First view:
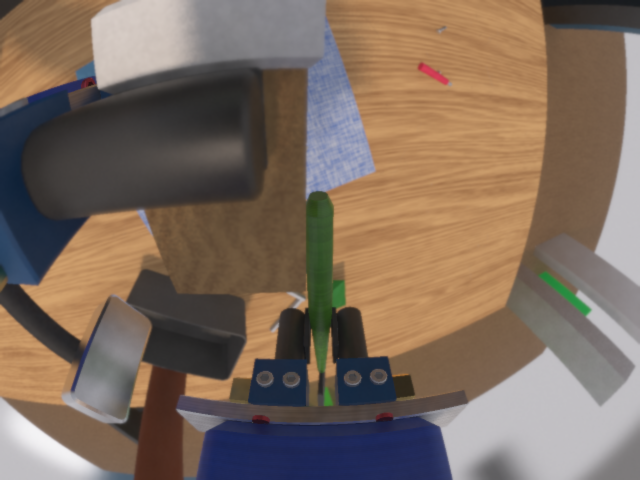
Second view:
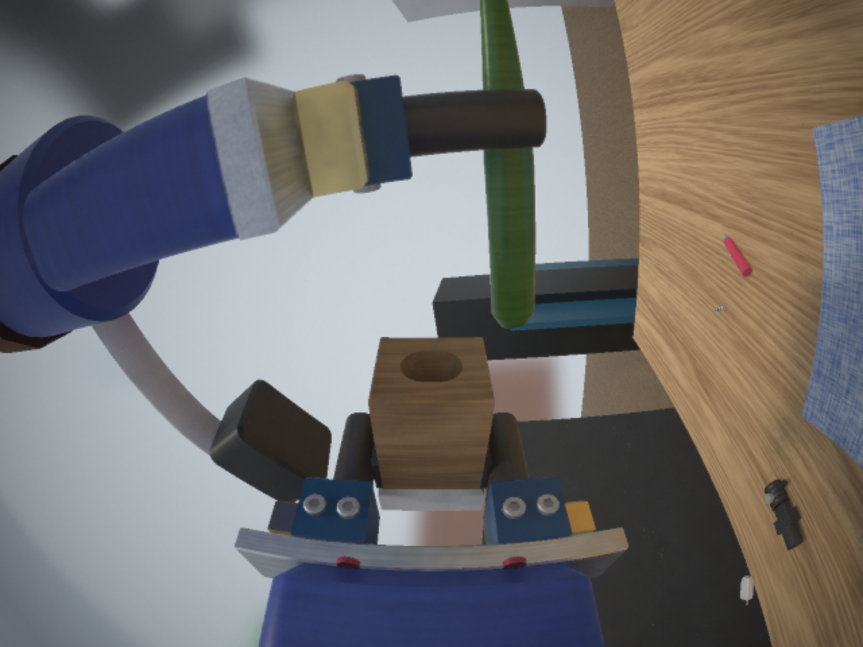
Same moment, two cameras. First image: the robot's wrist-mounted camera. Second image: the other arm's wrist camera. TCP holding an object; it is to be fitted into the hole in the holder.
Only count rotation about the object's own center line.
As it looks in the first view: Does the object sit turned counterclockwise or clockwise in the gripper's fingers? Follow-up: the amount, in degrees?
Clockwise, 3.7°
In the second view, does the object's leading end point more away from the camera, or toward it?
Away
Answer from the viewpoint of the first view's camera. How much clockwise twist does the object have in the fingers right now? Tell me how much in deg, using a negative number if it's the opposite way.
3.7
